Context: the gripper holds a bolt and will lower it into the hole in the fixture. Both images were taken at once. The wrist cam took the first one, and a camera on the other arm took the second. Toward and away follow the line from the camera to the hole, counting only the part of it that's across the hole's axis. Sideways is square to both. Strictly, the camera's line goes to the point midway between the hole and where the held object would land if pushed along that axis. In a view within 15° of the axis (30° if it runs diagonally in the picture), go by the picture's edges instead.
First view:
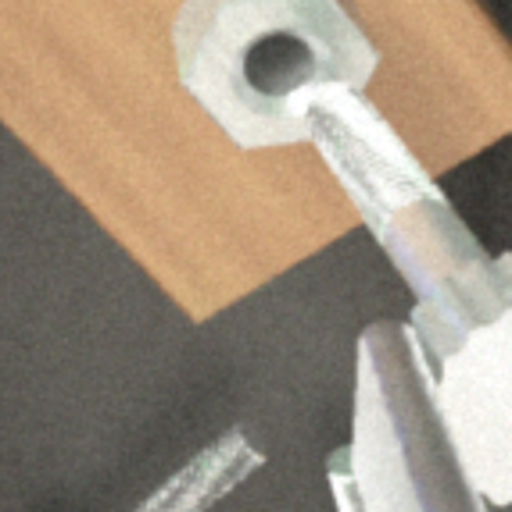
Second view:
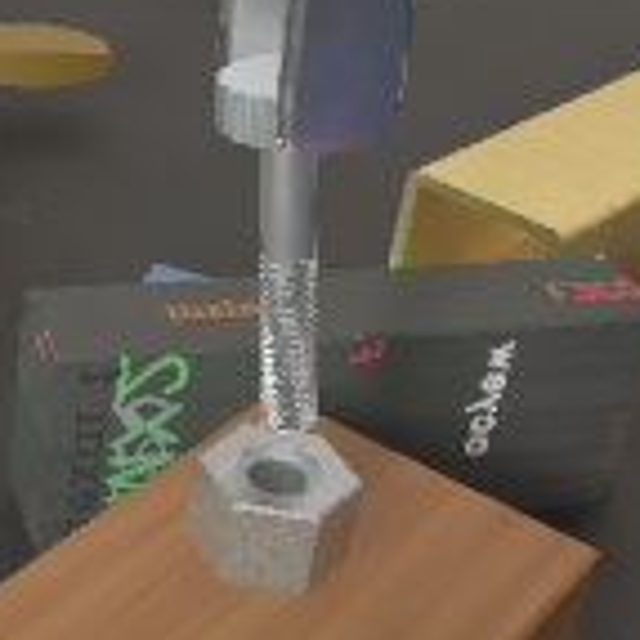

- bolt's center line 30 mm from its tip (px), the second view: (289,170)
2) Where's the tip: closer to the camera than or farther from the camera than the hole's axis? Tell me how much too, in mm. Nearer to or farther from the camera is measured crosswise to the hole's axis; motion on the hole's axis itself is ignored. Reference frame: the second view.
farther, 4.7 mm
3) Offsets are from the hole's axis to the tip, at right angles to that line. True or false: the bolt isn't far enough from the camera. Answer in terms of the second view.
False
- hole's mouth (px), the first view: (281,73)
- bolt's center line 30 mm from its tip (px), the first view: (472,304)
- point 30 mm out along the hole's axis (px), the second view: (326,226)
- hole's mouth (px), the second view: (279,467)
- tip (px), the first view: (334,110)
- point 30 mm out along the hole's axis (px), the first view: (355,299)
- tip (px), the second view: (288,421)
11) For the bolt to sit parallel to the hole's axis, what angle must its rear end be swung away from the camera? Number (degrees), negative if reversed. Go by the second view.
-2
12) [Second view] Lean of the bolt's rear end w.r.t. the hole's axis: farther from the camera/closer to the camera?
farther
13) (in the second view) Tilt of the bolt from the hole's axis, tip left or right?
right
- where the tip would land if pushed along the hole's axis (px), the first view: (327,91)
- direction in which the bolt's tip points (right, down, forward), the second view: [0.08, 0.89, 0.45]
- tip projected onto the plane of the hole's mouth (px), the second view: (284,444)
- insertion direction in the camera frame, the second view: [-0.06, 0.85, 0.52]
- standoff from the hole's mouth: 3.1 mm
